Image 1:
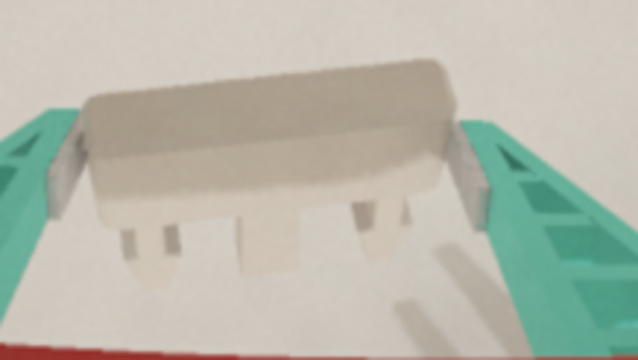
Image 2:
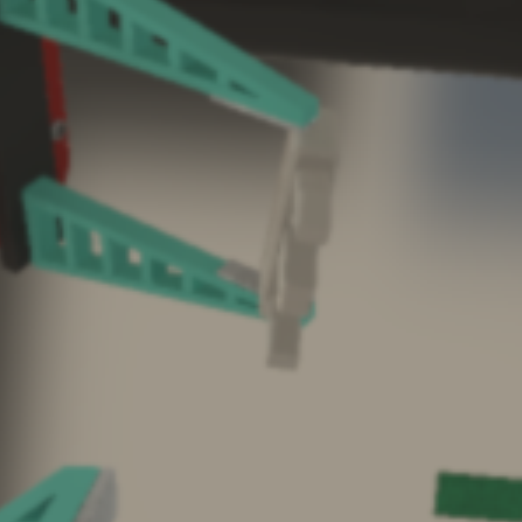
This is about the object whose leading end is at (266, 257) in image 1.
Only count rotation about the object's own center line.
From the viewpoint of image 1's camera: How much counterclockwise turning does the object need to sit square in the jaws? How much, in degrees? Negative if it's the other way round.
-10.1
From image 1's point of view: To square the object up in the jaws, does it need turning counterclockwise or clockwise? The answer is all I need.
Clockwise
